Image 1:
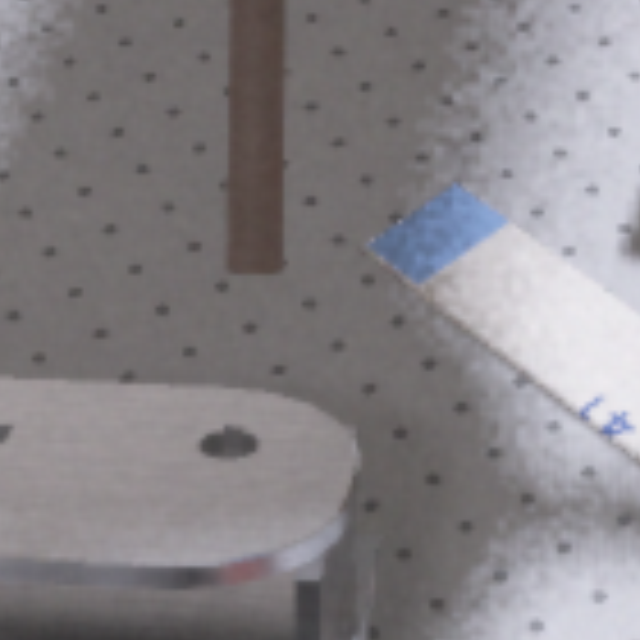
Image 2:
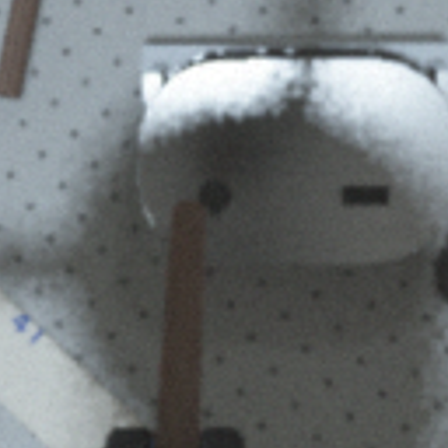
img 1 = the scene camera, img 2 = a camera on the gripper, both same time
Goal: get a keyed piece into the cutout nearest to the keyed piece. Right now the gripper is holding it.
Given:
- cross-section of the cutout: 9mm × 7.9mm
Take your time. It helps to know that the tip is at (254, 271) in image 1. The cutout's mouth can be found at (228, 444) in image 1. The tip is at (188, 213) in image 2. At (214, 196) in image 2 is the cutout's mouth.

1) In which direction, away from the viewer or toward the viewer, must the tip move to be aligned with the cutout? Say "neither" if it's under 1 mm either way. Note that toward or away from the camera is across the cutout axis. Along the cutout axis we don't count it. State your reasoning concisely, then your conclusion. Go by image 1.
Image 1: tip at (254, 271), cutout at (228, 444)
Image 2: tip at (188, 213), cutout at (214, 196)
Let g be the gap along the axis, d the offset away from image 1's camera, and s the offset to the right in image 1
s ≈ 3.4 mm
In image 1 it looks 21.1 mm out along the axis: 0.89 g + 0.46 d = 21.1
In image 2 it looks 4.5 mm out along the axis: 0.27 g + 0.91 d + 0.33 s = 4.5
Solving: g = 25.7 mm, d = -3.9 mm
=> away
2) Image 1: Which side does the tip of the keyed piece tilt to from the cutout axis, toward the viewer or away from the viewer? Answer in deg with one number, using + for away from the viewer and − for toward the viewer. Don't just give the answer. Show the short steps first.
If it were straight, the keyed piece would be seen about 66° from end-on
It's seen about 84° from end-on
Its tail end leans 84 - 66 = 18° away from the viewer, so its tip points toward the viewer
=> -18
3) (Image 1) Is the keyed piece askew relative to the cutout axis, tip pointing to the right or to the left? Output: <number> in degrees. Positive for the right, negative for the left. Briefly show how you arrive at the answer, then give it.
Tip at (254, 271)
30 mm back along its center line: (257, 31)
If it were straight, that would be at (254, 46)
The difference has a component of 3.4 px to the right
At about 8.02 px/mm, that's 3.4 / 8.02 = 0.4 mm
Its tail end leans asin(0.4 / 30) = 1° that way, so its tip points to the left
=> -1
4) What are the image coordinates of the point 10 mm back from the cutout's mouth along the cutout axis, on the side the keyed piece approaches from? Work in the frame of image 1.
(228, 373)
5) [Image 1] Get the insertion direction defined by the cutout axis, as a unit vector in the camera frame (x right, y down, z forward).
[-0.02, 0.97, 0.23]
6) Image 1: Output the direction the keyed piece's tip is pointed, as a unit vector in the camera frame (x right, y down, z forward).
[0.00, 1.00, -0.09]
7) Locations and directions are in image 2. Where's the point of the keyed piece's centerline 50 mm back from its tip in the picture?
(180, 388)
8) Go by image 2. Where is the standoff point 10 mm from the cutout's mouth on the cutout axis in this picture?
(212, 208)
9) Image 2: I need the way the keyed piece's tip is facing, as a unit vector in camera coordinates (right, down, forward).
[0.00, -0.53, 0.85]
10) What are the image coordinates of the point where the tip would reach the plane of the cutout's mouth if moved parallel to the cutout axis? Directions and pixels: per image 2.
(197, 182)
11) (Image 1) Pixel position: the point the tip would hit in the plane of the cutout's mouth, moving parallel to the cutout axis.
(255, 457)
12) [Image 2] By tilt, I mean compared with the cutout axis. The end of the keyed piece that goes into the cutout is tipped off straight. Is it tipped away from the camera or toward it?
toward
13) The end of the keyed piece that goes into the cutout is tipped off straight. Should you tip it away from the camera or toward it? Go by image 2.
away
